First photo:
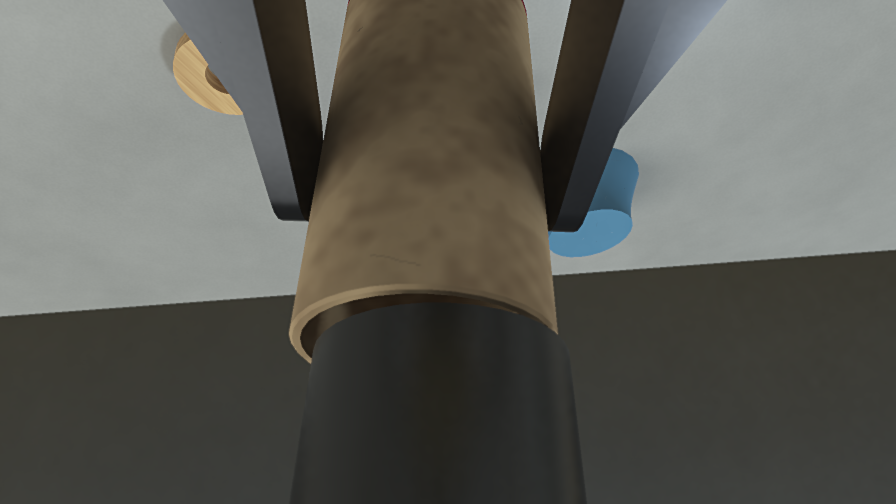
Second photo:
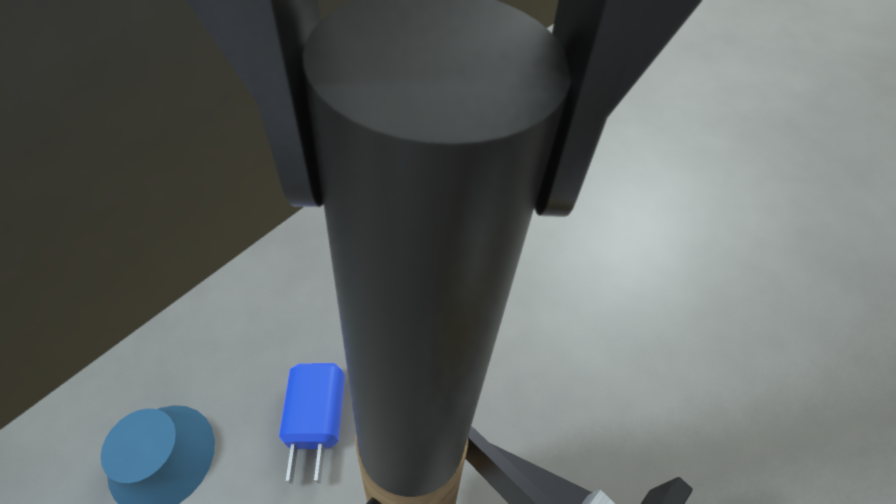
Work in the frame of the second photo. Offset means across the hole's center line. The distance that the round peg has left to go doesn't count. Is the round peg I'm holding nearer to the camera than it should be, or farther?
It's nearer than it should be.

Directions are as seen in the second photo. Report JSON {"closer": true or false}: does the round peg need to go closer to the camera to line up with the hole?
{"closer": false}

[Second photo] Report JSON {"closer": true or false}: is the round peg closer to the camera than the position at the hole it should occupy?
{"closer": true}
